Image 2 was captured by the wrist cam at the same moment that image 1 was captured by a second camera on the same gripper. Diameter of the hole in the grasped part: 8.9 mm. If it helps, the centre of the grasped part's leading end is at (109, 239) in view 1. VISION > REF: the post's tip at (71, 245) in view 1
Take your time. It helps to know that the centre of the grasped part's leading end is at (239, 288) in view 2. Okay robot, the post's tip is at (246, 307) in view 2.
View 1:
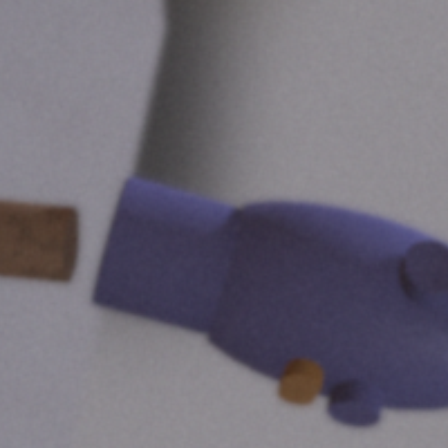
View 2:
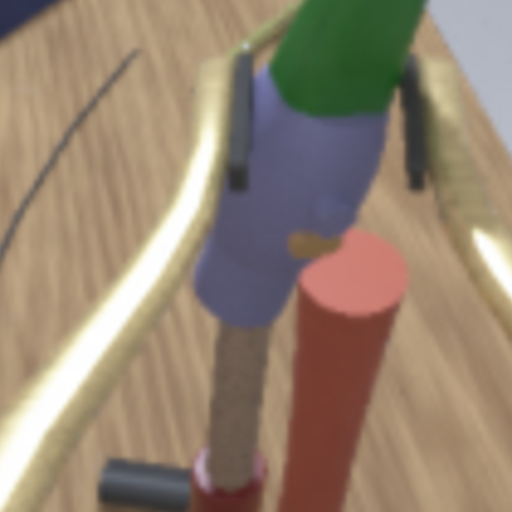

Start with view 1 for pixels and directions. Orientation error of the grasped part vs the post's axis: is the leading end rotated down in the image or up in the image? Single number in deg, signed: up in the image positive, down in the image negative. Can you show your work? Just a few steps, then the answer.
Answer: Leading end at (109, 239)
30 mm back along its center line: (369, 311)
If it were straight, that would be at (380, 266)
The difference has a component of 47.0 px down in the image
At about 8.83 px/mm, that's 47.0 / 8.83 = 5.3 mm
Its back end leans asin(5.3 / 30) = 10° that way, so its leading end points up in the image
Final answer: +10

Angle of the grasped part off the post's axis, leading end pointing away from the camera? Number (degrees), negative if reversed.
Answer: -7

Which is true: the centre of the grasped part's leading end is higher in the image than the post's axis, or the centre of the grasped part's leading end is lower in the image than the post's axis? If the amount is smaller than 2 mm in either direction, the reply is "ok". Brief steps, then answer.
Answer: Leading end at (109, 239), post at (71, 245)
Gap along the axis ≈ 4.3 mm
Pushed straight on, it lands at (70, 236)
Its miss has a component of 8.7 px up in the image
Scale that way ≈ 9.04 px/mm
Offset = 8.7 / 9.04 = 1.0 mm
Final answer: ok

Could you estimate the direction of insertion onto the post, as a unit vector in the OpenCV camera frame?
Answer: [-0.99, -0.09, -0.07]

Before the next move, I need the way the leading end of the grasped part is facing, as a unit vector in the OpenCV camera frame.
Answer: [-0.94, -0.26, -0.20]

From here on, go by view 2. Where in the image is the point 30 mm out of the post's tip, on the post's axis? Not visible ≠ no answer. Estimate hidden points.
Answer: (261, 165)

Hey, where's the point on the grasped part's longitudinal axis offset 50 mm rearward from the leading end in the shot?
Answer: (349, 42)

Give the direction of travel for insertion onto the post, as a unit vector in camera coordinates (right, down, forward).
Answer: [-0.10, 0.77, 0.63]

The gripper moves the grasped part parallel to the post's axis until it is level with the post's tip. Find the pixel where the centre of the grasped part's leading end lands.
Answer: (237, 307)
